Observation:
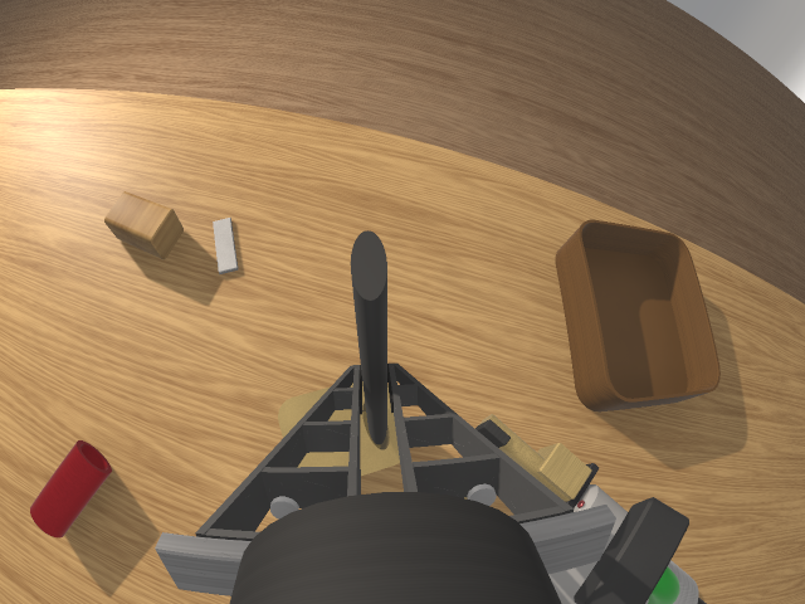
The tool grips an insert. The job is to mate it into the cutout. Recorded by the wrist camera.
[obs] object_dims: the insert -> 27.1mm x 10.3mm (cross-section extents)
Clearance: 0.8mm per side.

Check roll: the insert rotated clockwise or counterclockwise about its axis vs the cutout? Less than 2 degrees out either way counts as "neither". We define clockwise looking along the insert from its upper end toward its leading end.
Clockwise
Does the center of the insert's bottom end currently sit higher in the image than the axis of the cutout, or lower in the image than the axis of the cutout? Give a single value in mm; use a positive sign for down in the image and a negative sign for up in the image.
-1.4
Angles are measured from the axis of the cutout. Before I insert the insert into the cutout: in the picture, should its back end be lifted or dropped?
Dropped
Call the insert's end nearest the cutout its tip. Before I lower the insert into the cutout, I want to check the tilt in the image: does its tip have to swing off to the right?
No
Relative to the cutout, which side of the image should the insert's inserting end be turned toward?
Left
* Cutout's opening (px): (376, 424)
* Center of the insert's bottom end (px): (377, 420)
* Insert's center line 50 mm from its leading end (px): (374, 375)
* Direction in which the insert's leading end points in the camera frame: [-0.03, 0.62, 0.78]
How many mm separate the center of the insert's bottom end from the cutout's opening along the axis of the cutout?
Unclear when looking along the axis: about 0 to 24 mm. A side view would help.
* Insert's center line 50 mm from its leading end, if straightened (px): (388, 407)
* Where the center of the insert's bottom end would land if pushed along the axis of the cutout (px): (376, 422)
